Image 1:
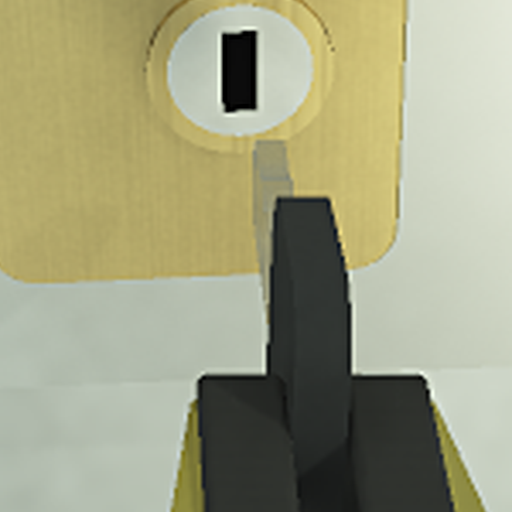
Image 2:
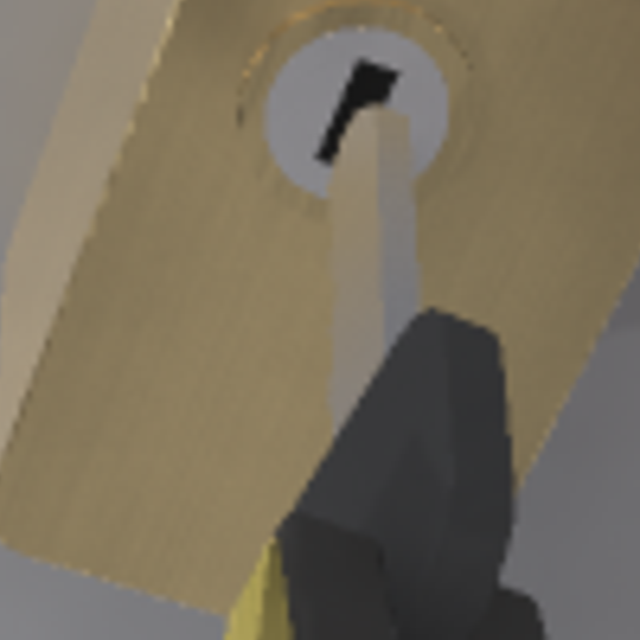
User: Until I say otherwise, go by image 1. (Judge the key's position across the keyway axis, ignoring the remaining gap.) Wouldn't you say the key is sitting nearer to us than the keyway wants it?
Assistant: No
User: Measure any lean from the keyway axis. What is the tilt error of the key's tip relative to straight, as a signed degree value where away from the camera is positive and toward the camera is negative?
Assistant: +11°
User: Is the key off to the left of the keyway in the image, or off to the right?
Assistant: It's off to the right.
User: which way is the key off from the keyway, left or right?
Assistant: right
